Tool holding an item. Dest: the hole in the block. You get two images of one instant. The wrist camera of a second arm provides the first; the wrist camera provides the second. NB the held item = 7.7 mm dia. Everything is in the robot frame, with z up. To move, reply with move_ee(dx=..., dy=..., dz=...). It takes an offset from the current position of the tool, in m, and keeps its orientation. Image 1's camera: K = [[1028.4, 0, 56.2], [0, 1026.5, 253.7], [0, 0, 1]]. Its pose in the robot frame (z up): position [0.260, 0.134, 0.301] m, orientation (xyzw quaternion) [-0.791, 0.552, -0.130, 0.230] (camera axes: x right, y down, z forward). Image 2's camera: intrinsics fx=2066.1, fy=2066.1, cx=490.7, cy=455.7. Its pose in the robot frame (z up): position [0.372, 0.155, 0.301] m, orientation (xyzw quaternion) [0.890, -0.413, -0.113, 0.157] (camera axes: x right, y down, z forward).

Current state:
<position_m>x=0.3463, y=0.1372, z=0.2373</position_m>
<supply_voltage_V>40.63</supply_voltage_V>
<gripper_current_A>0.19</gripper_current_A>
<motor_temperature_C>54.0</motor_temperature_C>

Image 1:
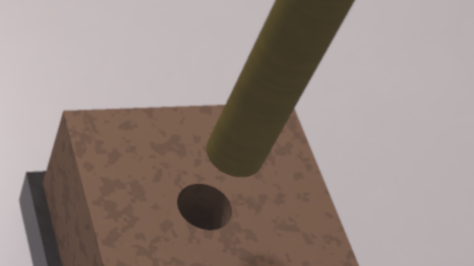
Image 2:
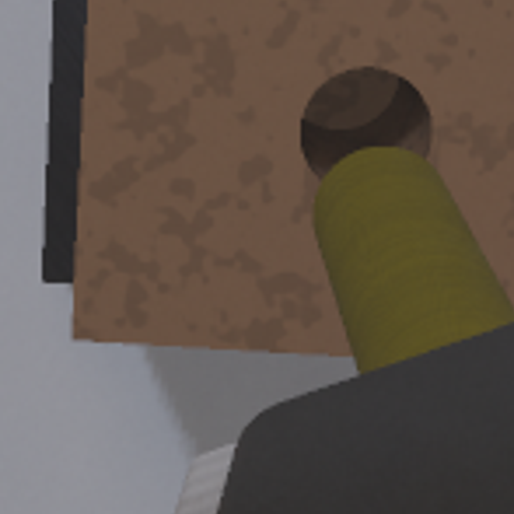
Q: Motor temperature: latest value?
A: 54.0 C
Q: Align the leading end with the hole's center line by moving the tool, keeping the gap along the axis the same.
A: move_ee(dx=0.0012, dy=0.0002, dz=-0.0001)
